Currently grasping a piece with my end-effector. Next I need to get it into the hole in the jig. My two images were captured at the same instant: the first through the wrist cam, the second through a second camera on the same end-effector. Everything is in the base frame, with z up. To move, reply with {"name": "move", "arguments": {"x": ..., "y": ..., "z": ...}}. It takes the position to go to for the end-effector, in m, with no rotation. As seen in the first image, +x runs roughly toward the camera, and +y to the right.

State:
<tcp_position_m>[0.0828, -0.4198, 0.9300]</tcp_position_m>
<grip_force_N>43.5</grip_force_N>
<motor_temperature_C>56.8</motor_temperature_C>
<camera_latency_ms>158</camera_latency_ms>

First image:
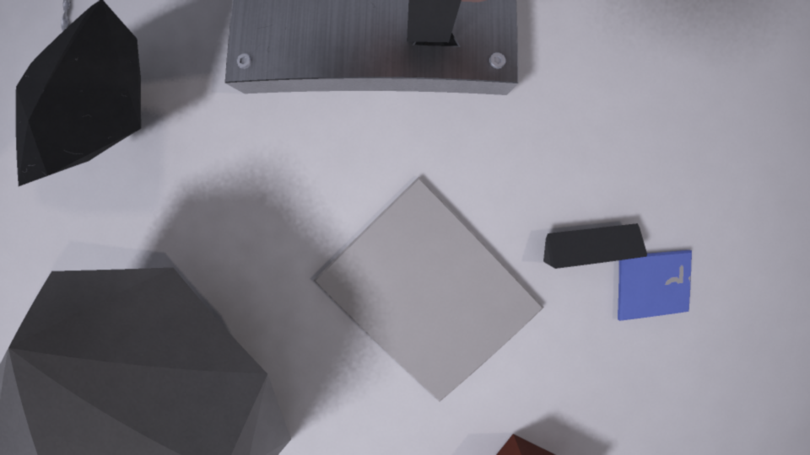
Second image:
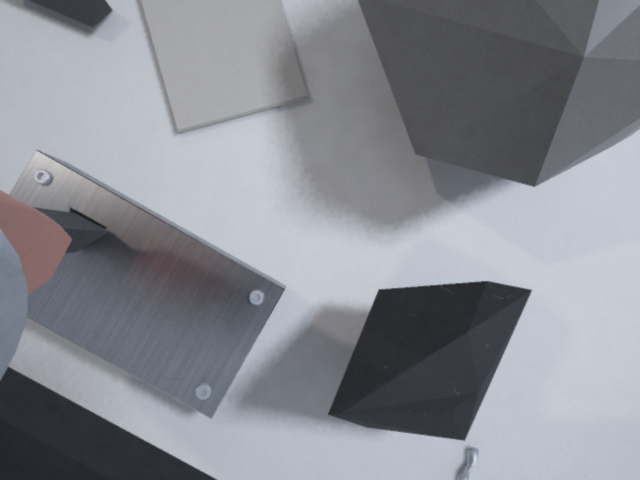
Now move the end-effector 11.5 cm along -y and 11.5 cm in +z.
{"name": "move", "arguments": {"x": 0.0828, "y": -0.5348, "z": 1.0450}}
